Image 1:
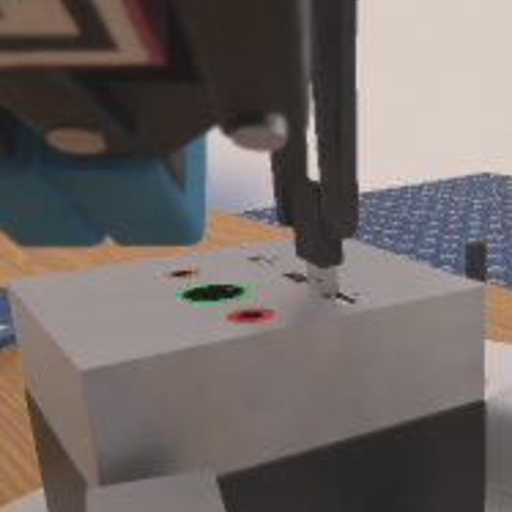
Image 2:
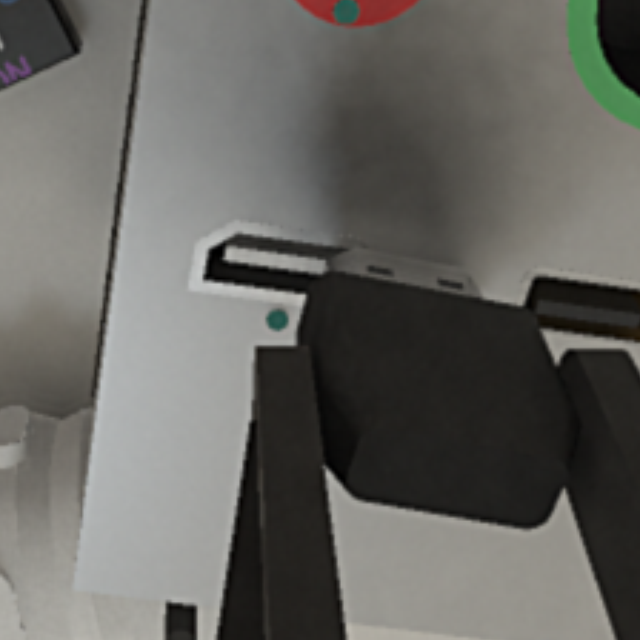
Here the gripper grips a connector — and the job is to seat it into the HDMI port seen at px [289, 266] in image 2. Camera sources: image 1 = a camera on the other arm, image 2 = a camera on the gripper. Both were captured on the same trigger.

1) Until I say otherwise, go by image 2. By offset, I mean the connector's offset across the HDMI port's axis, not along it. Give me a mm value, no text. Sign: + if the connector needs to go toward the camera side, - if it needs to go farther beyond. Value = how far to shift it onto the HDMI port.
3.2
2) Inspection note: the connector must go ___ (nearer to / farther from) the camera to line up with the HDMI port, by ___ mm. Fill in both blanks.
Nearer to, 3.2 mm
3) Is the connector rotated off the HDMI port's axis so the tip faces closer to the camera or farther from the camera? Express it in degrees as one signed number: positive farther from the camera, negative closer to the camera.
2
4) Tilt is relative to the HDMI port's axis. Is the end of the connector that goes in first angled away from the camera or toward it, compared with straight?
away
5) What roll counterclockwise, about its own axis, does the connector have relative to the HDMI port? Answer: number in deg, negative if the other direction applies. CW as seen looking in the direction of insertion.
-3
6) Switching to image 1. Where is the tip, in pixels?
(322, 289)
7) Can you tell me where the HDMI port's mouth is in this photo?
(340, 297)
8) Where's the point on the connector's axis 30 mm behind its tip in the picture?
(312, 188)
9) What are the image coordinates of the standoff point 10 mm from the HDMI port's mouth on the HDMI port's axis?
(338, 263)
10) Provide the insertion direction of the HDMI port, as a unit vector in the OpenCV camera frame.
[0.03, 0.94, 0.35]
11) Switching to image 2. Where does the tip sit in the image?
(401, 279)
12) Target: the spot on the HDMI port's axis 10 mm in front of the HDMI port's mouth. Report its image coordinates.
(295, 324)
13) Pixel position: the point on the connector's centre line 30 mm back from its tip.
(454, 472)
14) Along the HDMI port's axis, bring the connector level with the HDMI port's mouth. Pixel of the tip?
(401, 277)
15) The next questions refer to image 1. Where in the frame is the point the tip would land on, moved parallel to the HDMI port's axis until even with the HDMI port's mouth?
(322, 290)
